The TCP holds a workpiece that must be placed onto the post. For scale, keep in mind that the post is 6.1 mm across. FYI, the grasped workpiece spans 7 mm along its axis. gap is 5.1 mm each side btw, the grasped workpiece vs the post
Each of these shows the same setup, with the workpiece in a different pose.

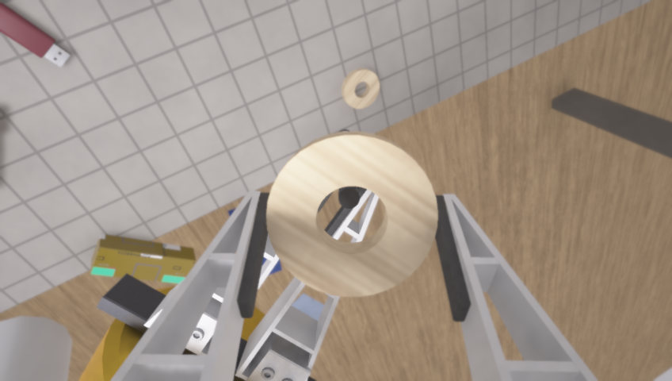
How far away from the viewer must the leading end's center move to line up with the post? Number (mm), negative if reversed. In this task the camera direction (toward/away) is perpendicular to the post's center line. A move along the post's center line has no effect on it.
2.6

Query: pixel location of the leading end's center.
(351, 211)

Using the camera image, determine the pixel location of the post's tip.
(349, 198)

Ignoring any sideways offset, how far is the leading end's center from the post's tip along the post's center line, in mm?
18.8 mm

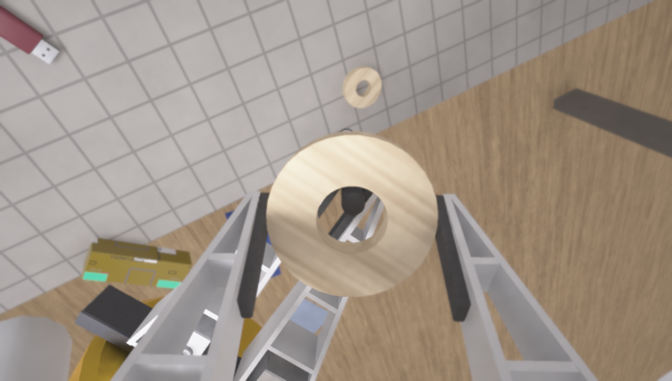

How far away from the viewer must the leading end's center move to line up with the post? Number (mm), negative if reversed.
0.2

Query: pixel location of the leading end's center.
(351, 211)

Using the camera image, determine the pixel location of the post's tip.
(353, 204)

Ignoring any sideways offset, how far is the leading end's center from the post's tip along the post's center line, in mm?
5.9 mm

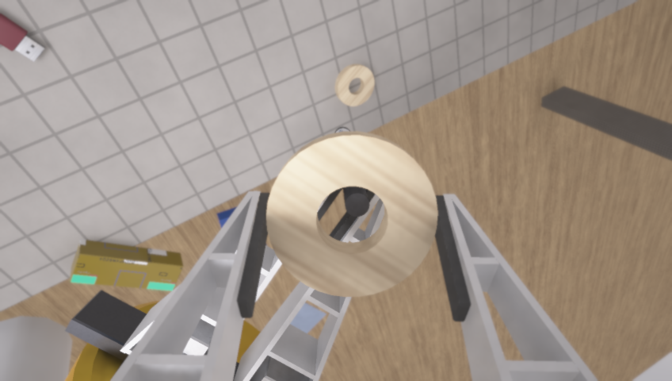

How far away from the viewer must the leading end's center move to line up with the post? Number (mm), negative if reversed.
-0.4

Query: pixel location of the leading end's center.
(350, 211)

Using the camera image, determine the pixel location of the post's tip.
(357, 205)

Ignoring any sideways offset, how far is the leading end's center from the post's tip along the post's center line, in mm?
2.6 mm

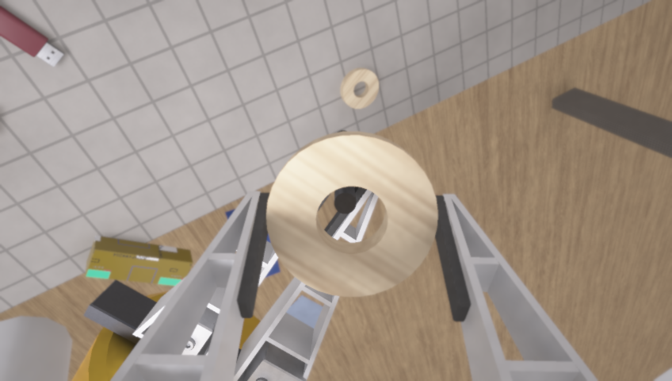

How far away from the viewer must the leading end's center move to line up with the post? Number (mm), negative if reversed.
2.2

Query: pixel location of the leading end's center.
(351, 211)

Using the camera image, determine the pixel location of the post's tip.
(345, 203)

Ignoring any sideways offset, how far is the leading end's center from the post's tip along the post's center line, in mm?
13.2 mm

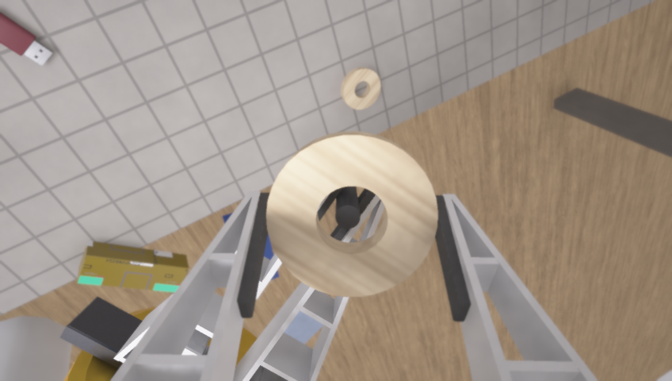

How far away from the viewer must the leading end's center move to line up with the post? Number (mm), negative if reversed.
1.7

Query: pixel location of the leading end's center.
(351, 211)

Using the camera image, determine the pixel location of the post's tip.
(347, 217)

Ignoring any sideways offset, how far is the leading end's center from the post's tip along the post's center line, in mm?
0.6 mm

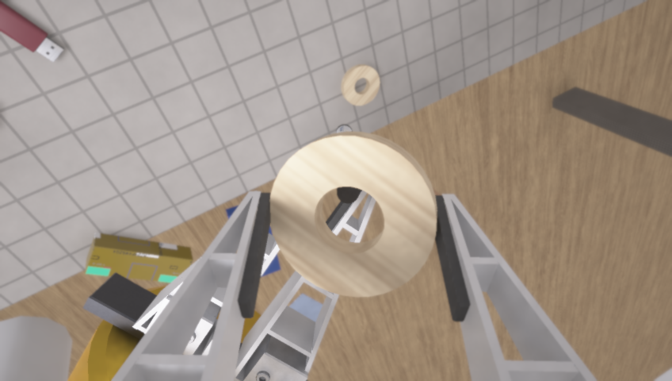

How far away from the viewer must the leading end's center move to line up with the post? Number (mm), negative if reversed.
-1.1

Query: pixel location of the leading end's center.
(354, 211)

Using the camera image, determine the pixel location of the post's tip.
(348, 192)

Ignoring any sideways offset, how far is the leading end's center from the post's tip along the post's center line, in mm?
12.5 mm
